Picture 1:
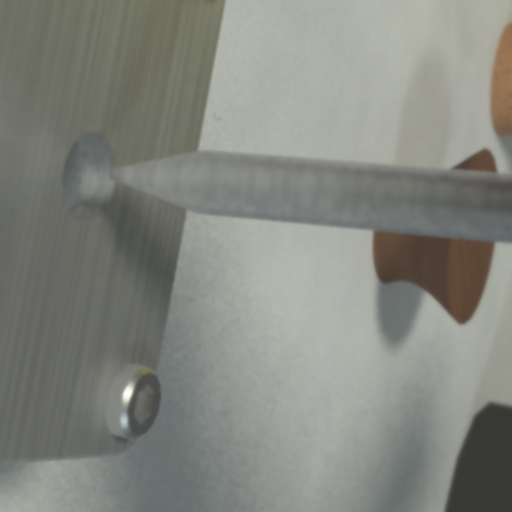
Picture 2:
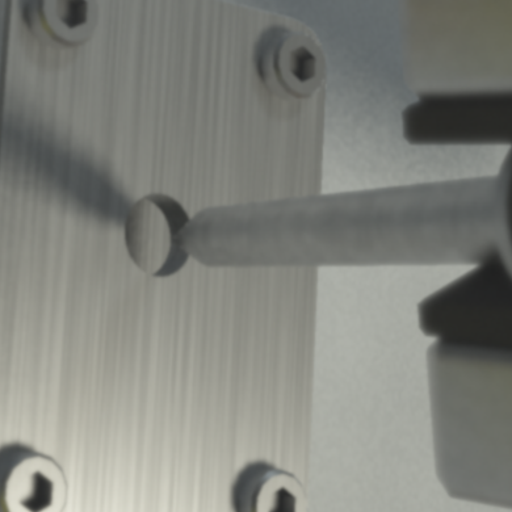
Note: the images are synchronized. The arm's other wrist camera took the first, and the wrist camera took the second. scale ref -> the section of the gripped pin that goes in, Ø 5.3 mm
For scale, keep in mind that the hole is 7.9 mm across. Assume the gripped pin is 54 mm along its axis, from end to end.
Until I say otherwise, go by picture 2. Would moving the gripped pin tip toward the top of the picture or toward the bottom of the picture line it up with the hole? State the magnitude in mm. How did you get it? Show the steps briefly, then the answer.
Tip at (176, 239), hole at (159, 235)
Gap along the axis ≈ 2.3 mm
Pushed straight in, it lands at (161, 240)
Its miss has a component of 6.0 px toward the bottom of the picture
Scale that way ≈ 10.6 px/mm
Offset = 6.0 / 10.6 = 0.6 mm
=> Up, 0.6 mm
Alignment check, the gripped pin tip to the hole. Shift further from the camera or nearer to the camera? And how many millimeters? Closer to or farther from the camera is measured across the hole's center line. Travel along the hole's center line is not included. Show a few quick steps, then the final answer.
Picture 2: tip at (176, 239), hole at (159, 235)
Picture 1: tip at (110, 174), hole at (89, 177)
Let g be the gap along the axis, d the offset away from picture 2's camera, and s the offset downward in picture 2
s ≈ 0.6 mm
In picture 2 it looks 1.5 mm out along the axis: 0.6 g + 0.8 d = 1.5
In picture 1 it looks 1.7 mm out along the axis: 0.83 g - 0.56 d - 0.05 s = 1.7
Solving: g = 2.2 mm, d = 0.2 mm
=> Nearer, 0.2 mm
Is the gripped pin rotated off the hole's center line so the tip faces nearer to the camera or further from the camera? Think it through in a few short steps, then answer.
Tip at (176, 239)
30 mm back along its center line: (353, 228)
If it were straight, that would be at (433, 214)
The difference has a component of 71.8 px nearer to the camera
At about 10.22 px/mm, that's 71.8 / 10.22 = 7.0 mm
Its tail end leans asin(7.0 / 30) = 13° that way, so its tip points further from the camera
=> Further
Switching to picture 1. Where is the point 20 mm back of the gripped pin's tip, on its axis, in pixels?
(348, 194)
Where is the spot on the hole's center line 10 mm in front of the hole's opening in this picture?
(191, 191)
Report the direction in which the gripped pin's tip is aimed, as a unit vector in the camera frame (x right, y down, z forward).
[-0.96, -0.10, 0.26]
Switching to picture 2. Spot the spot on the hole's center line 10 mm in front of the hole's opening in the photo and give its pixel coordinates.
(228, 227)
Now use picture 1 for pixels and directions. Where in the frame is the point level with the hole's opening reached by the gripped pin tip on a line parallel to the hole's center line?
(88, 171)
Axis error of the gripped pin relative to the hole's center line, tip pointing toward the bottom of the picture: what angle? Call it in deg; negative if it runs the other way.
2
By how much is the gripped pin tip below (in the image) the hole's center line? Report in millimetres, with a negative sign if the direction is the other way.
-0.5
